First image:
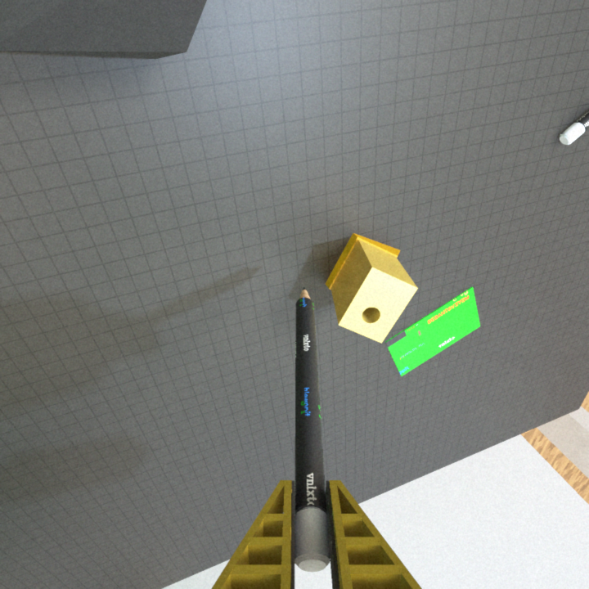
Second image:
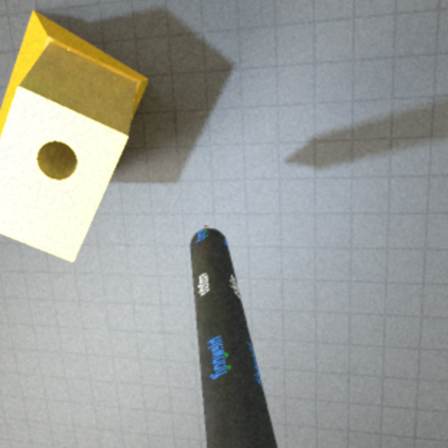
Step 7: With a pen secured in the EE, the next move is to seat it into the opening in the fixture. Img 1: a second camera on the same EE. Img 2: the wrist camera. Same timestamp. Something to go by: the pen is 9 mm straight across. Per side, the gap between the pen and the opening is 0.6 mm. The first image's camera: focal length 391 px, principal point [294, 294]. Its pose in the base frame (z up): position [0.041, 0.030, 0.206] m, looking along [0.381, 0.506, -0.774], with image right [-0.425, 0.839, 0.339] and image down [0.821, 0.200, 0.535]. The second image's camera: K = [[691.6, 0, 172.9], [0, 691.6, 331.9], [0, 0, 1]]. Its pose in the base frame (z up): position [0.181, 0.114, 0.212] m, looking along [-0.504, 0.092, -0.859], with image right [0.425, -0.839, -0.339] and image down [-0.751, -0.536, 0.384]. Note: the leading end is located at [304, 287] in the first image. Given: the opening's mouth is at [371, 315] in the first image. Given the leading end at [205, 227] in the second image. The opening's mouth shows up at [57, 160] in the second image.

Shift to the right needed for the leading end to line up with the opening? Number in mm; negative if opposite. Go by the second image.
-39.3
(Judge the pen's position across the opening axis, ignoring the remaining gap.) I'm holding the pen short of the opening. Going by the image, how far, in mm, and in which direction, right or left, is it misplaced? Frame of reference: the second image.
39.3 mm, right
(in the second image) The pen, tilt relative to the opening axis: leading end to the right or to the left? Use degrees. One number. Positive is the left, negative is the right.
-1
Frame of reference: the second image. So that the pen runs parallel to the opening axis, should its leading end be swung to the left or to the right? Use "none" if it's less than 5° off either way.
none
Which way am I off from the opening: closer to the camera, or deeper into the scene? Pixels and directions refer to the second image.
Deeper into the scene.
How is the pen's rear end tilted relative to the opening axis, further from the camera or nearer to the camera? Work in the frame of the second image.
nearer
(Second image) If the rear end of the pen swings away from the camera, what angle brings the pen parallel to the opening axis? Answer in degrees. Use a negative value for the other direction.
+9
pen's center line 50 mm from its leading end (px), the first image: [306, 351]
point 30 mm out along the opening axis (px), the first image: [382, 344]
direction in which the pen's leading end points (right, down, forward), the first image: [0.00, -0.55, 0.83]
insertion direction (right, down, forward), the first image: [0.00, -0.42, 0.91]
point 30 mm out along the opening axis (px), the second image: [37, 210]
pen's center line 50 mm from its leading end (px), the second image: [217, 301]
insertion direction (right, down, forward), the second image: [0.00, -0.56, 0.83]
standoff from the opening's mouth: 1.6 mm
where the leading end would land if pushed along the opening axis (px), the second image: [205, 224]
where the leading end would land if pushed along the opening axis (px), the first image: [304, 286]
